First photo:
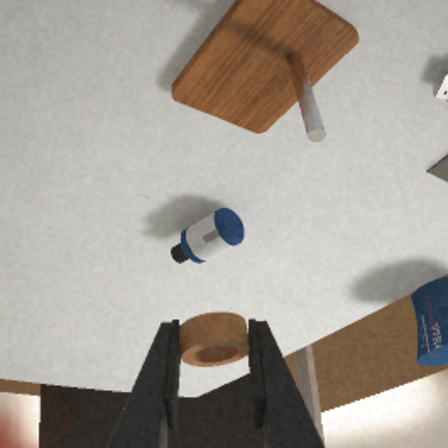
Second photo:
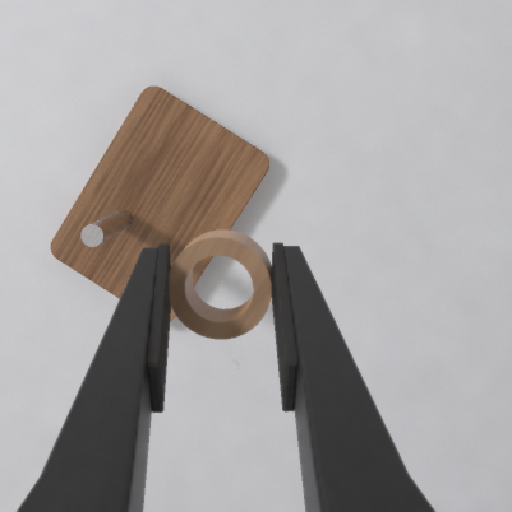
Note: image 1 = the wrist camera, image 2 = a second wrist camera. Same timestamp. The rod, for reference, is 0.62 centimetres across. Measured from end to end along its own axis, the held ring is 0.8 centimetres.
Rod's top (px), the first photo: [316, 135]
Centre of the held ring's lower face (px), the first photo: [212, 326]
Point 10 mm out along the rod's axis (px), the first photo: [323, 158]
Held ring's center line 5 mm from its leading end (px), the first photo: [214, 344]
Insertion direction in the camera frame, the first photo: [-0.07, -0.90, 0.42]
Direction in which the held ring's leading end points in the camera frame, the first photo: [-0.13, -0.87, 0.47]
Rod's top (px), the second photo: [92, 235]
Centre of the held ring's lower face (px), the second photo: [224, 277]
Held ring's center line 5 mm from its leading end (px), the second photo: [220, 285]
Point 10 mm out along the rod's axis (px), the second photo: [82, 240]
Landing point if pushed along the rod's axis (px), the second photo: [237, 232]
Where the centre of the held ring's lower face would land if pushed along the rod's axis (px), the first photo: [197, 141]
